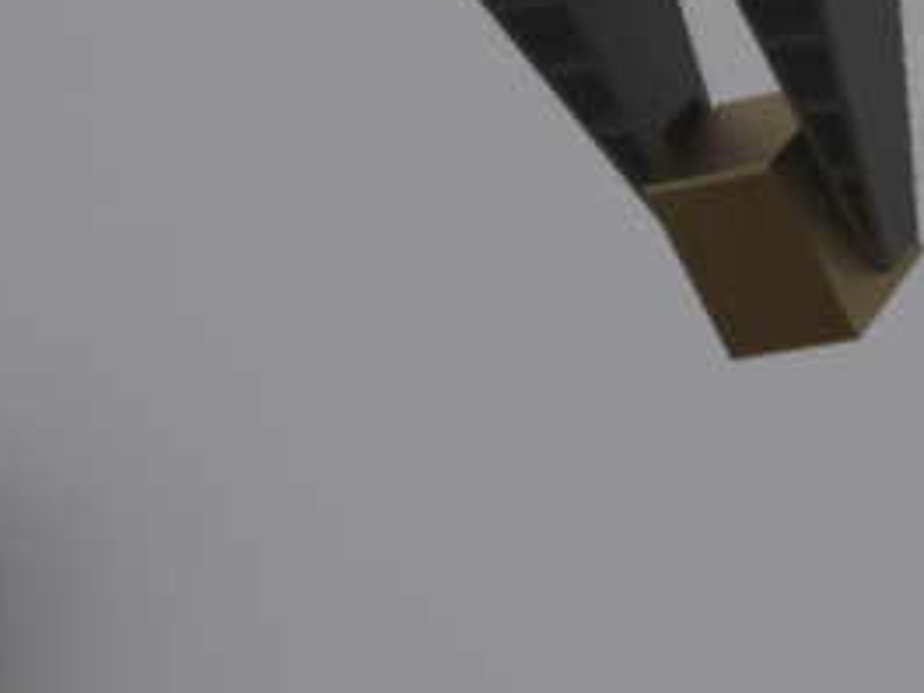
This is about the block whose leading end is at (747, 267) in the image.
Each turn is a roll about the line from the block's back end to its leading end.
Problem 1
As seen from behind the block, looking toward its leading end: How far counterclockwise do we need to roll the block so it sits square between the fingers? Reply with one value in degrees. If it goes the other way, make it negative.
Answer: 5
